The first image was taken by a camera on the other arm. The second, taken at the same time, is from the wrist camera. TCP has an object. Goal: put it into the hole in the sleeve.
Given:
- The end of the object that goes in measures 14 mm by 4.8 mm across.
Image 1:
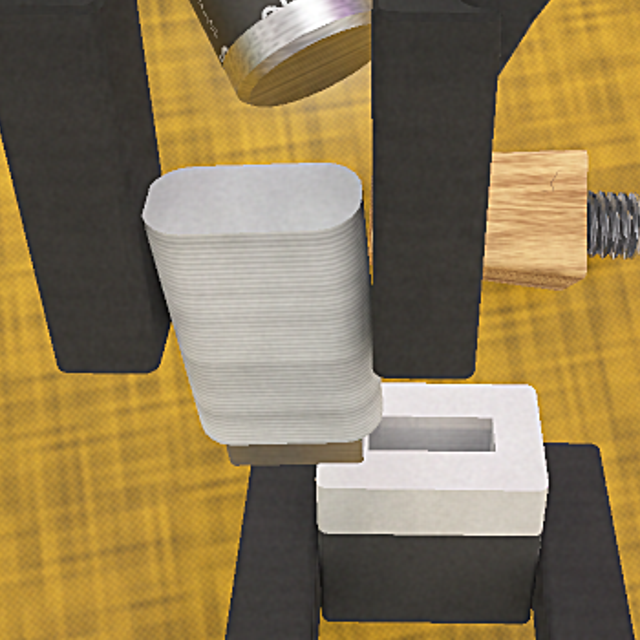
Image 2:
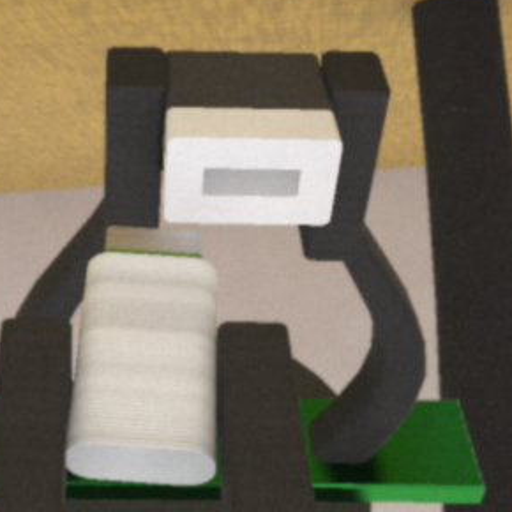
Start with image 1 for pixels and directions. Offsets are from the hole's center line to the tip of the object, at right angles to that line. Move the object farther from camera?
Yes

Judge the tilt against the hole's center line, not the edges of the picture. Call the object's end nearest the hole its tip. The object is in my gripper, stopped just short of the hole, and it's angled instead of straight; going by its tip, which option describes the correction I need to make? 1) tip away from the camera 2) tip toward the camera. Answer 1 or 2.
2

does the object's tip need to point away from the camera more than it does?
no

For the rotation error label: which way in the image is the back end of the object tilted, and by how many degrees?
Left, 4°

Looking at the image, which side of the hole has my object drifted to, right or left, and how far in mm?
Left, 14.5 mm
